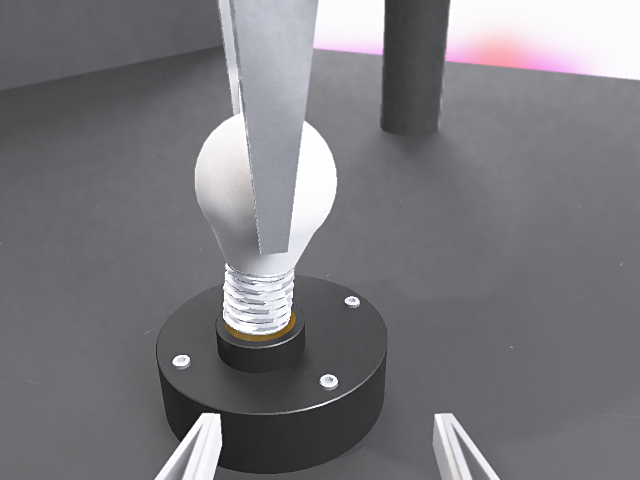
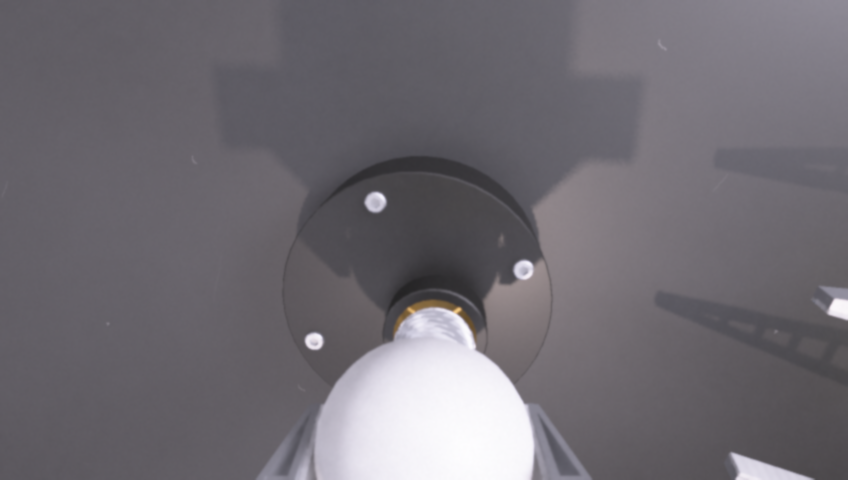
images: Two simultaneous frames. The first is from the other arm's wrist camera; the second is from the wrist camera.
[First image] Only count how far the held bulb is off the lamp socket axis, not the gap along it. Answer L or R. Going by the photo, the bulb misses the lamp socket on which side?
L

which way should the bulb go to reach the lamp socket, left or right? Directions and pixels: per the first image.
right

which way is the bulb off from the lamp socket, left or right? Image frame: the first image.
left

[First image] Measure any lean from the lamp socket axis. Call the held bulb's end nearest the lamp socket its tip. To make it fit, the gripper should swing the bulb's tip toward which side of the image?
Right
